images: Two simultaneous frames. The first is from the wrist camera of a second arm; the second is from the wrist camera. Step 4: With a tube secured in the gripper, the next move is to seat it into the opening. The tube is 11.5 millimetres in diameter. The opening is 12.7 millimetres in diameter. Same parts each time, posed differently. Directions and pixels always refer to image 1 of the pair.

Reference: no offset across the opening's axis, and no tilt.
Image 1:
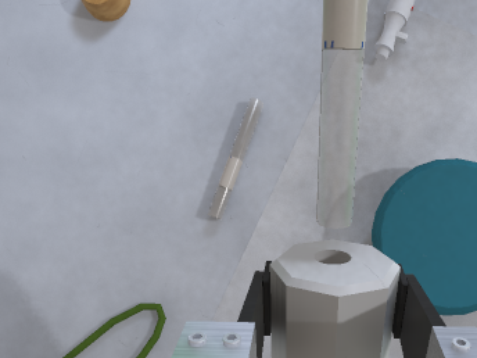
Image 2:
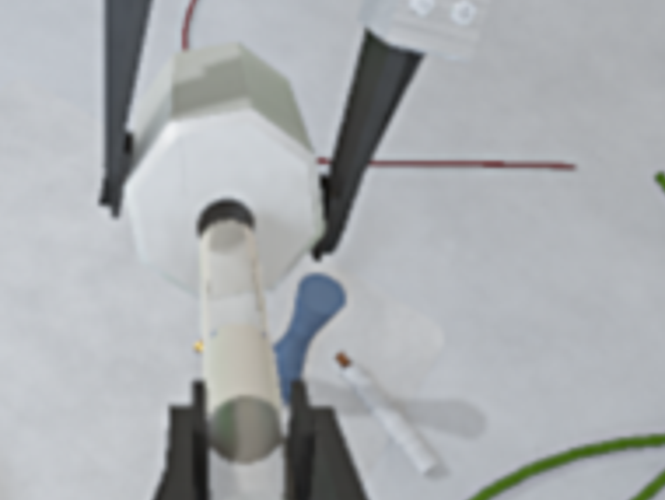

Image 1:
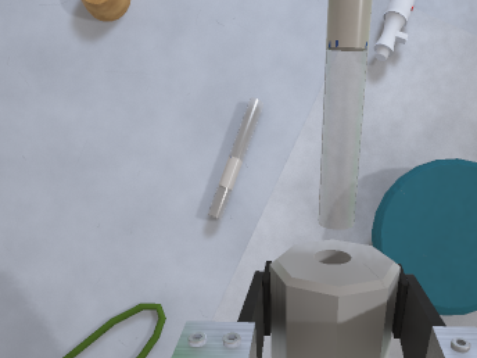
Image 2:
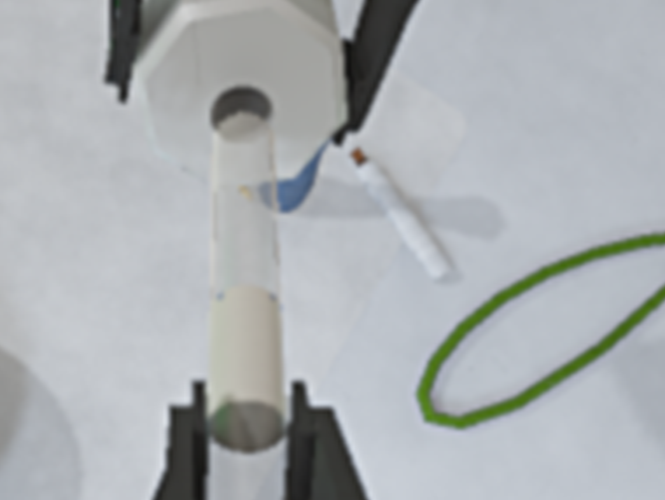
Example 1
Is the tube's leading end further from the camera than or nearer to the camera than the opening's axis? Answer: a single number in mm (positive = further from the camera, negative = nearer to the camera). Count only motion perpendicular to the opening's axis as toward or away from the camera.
-1.6
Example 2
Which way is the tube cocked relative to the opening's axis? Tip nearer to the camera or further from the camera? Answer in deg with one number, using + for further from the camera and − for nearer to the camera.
-3
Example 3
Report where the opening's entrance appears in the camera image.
[332, 256]
